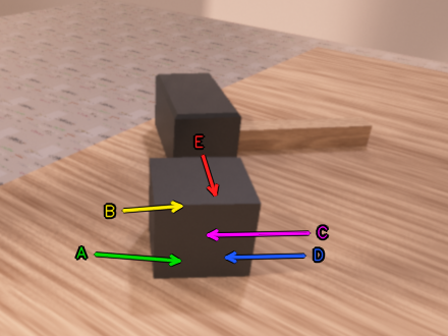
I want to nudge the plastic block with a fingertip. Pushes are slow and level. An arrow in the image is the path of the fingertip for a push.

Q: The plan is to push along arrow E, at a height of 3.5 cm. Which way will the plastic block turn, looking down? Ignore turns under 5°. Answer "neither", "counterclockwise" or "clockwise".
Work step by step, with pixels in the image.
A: The push goes from [203, 156] to [215, 194].
In the image, it goes mostly down.
The center of mass is at [198, 215]. Projected to the push's height, it's at [199, 206].
The push's line passes right of the center of mass.
Pushing down, right of the center of mass, turns it clockwise.
Answer: clockwise
